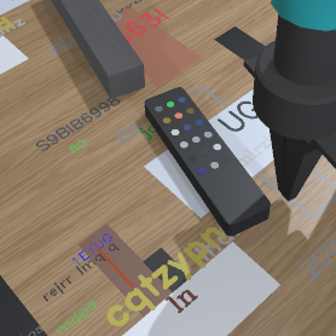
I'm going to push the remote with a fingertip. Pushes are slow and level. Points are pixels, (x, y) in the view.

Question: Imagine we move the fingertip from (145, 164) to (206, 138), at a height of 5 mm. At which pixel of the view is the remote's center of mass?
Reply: (202, 155)

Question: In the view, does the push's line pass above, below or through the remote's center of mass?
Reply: Above it

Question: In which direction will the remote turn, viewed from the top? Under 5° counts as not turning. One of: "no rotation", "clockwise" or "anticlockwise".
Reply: clockwise
